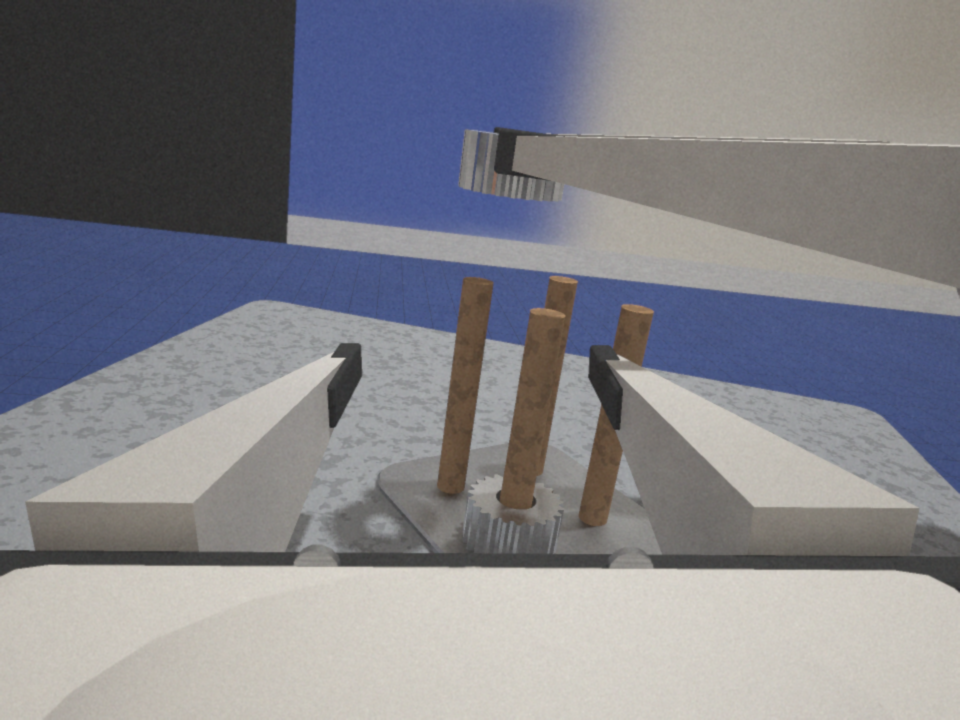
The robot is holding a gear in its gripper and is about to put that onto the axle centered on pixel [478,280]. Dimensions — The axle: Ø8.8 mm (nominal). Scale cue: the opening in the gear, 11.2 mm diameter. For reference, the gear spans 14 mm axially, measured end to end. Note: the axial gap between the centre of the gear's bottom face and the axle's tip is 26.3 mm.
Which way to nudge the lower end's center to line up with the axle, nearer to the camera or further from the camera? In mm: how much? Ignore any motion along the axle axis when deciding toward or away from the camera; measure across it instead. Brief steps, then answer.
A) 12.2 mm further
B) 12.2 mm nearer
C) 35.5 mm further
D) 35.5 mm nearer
Lower end at (509, 192), axle at (478, 280)
Gap along the axis ≈ 26.3 mm
Pushed straight on, it lands at (495, 293)
Its miss has a component of 10.0 px nearer to the camera
Scale that way ≈ 0.82 px/mm
Offset = 10.0 / 0.82 = 12.2 mm
Answer: A

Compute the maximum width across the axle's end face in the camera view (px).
31

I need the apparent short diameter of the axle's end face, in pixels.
7

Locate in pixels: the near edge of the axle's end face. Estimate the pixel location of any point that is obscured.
(477, 284)

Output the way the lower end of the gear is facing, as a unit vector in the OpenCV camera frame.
[-0.13, 0.94, 0.32]

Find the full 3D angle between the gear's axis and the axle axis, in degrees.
0
